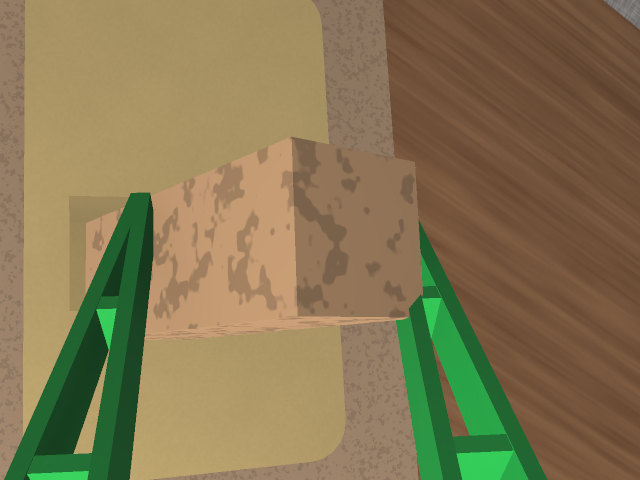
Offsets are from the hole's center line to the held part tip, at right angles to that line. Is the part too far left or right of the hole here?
right

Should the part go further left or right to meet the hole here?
left

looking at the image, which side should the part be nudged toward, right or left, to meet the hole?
left

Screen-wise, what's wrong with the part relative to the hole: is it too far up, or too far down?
It's too far down on the screen.

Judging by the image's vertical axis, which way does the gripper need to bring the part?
Up

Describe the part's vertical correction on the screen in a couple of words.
Move it up

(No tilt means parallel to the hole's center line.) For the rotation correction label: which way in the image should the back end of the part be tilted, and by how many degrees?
Left, 20°

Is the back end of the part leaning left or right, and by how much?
Right, 20°

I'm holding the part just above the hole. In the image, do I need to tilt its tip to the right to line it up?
Yes
